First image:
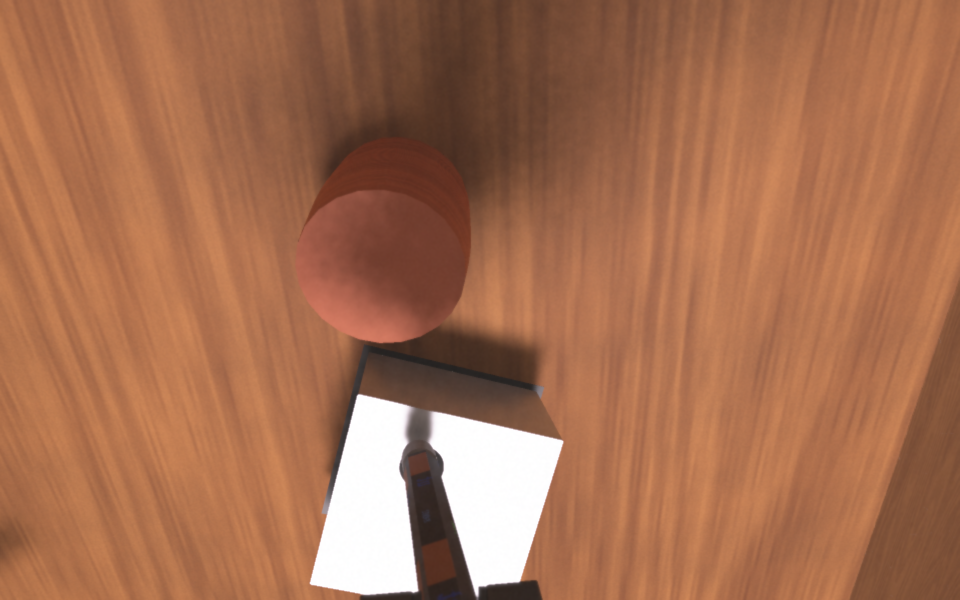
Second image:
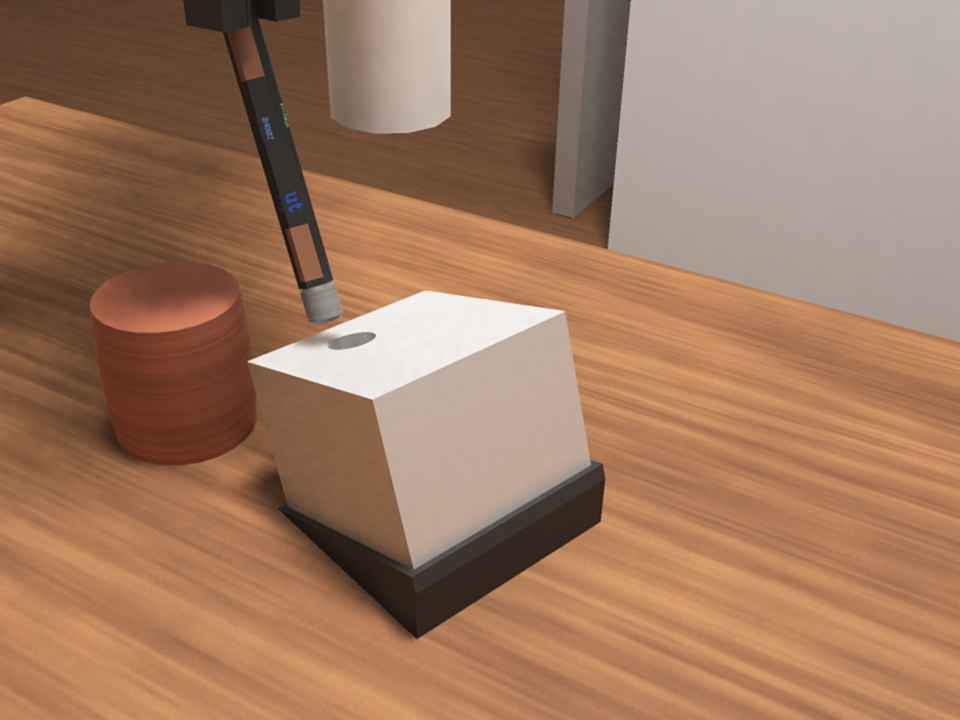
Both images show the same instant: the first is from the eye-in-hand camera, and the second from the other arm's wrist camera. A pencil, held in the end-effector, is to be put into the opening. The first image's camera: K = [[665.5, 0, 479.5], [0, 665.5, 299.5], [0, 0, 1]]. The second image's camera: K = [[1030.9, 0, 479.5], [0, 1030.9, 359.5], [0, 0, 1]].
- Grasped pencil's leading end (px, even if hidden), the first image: (418, 455)
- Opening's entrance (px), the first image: (421, 467)
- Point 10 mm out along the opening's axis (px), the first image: (422, 483)
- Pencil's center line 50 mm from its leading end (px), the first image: (433, 530)
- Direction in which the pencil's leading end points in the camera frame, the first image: [-0.15, -0.08, 0.99]
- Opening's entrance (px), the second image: (351, 340)
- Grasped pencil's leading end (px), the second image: (326, 320)
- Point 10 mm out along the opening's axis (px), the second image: (343, 305)
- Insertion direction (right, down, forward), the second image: [0.19, 0.93, 0.33]
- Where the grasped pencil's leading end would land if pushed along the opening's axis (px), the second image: (331, 341)
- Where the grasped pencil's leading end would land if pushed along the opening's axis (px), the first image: (418, 446)
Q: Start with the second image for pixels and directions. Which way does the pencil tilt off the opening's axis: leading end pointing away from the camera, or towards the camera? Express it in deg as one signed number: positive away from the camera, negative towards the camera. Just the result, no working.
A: -7.3
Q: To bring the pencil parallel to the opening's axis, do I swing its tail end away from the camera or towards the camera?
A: Towards
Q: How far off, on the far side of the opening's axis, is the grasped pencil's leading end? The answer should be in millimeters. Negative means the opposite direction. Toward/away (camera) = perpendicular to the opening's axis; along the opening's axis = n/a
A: +3.9
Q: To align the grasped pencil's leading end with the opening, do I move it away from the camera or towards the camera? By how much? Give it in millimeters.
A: Towards, 3.9 mm
